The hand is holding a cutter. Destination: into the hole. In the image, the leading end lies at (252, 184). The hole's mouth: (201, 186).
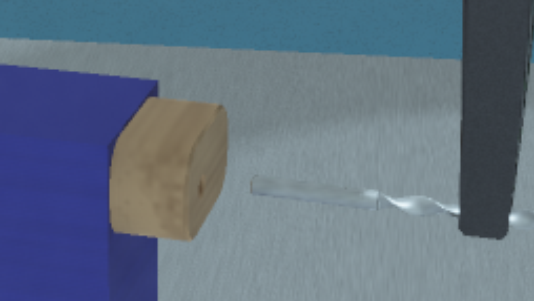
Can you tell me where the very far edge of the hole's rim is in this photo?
(204, 187)
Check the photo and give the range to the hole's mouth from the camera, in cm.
30.0 cm
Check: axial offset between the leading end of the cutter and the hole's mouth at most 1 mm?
no
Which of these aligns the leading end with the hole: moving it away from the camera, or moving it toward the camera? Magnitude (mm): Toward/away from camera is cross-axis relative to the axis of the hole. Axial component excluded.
away, 1.5 mm
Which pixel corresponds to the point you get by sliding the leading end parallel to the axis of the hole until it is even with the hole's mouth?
(201, 178)
